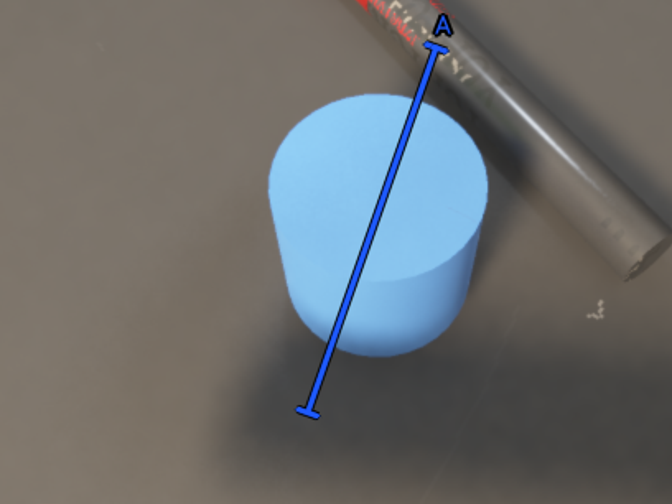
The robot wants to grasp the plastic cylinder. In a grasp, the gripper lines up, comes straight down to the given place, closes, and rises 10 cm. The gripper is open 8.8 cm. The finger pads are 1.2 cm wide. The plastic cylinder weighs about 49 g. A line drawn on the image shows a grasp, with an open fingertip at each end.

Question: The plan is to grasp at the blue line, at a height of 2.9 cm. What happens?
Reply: It's held firmly, and lifts cleanly.
